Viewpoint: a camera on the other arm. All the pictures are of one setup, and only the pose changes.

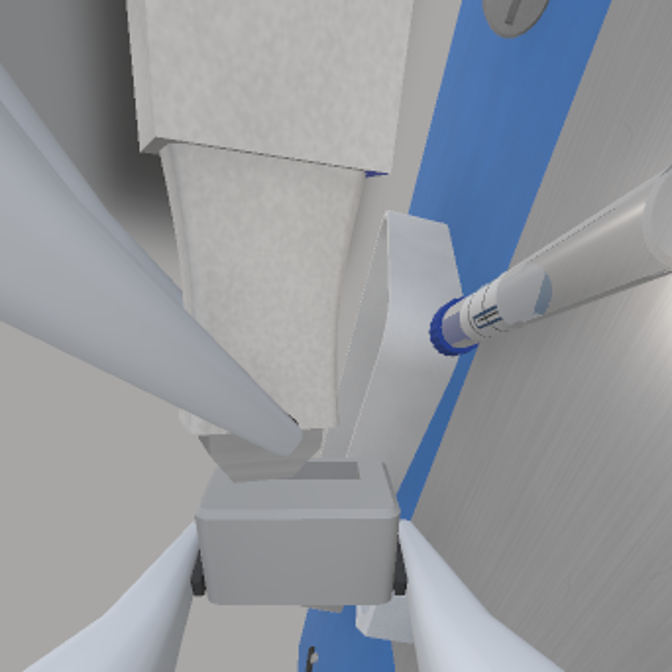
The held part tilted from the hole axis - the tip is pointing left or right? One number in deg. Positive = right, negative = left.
-5.0

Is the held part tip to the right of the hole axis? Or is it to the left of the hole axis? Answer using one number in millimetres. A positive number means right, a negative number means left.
-9.8

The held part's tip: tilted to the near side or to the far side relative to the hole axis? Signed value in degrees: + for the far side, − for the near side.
+0.5

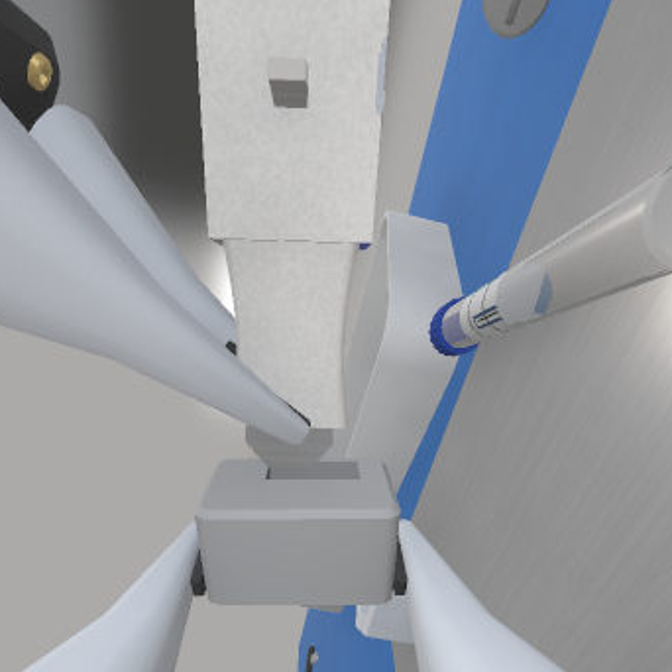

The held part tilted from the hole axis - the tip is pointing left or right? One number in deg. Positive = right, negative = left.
-2.5

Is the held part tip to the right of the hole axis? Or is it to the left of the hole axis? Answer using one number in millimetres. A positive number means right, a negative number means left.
-4.8

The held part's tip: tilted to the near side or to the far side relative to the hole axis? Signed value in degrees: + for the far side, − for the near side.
-4.4

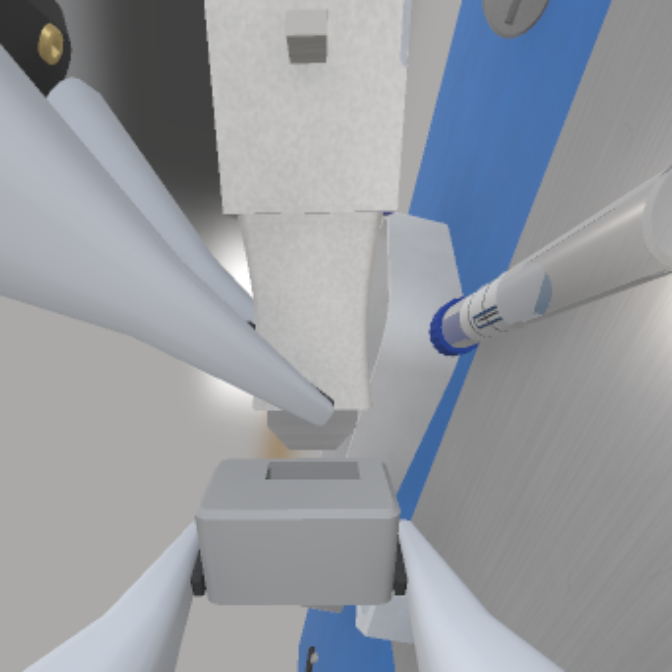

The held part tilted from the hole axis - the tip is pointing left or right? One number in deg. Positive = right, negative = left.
0.0

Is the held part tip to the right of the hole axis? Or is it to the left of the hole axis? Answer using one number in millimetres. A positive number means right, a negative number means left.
0.0

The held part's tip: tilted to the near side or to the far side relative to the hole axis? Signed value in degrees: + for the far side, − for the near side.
0.0

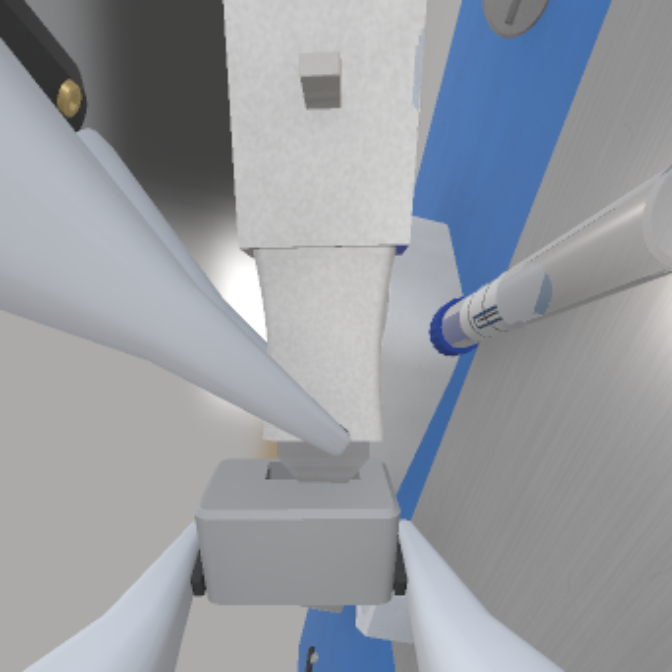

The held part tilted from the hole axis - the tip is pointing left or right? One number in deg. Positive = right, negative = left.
-0.2

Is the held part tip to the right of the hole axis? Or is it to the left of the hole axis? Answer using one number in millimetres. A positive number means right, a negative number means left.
+2.2

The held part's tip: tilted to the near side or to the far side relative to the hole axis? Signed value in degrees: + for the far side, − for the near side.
-6.8
